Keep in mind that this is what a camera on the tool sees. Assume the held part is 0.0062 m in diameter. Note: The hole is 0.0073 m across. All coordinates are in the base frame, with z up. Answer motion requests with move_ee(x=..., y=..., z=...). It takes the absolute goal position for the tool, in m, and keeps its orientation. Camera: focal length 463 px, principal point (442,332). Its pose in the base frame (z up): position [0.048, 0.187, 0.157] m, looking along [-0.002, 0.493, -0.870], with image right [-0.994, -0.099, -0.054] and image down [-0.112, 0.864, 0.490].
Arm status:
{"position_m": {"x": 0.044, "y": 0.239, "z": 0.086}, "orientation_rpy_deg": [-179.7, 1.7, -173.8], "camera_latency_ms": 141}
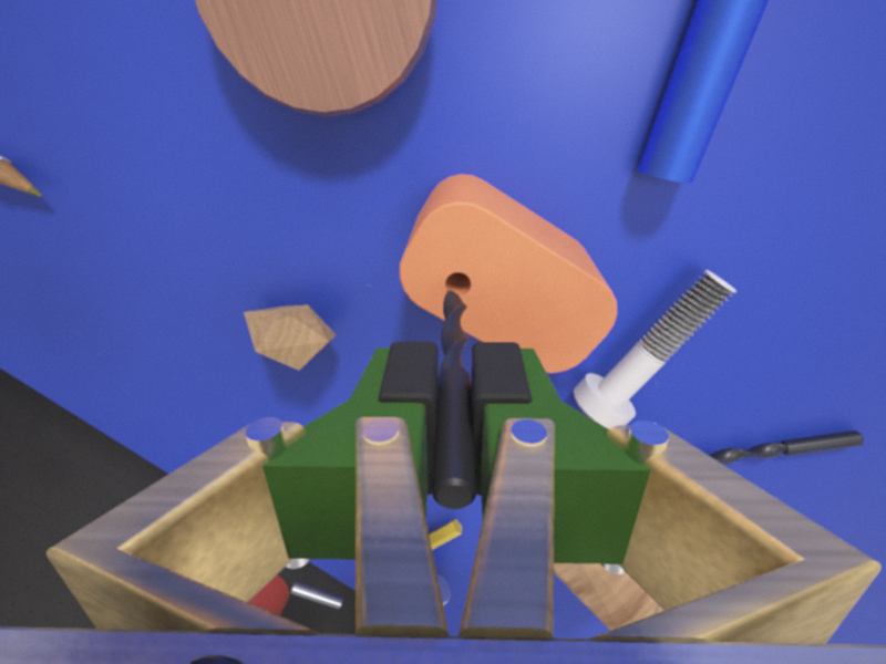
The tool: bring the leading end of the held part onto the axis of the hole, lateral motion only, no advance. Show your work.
Now at {"x": 0.044, "y": 0.239, "z": 0.086}
Move by {"x": -0.001, "y": 0.000, "z": 0.000}
x: 0.044 - 0.001 = 0.043
y: 0.239 + 0.000 = 0.239
z: 0.086 + 0.000 = 0.086
Final answer: move_ee(x=0.043, y=0.239, z=0.086)

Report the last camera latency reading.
141 ms
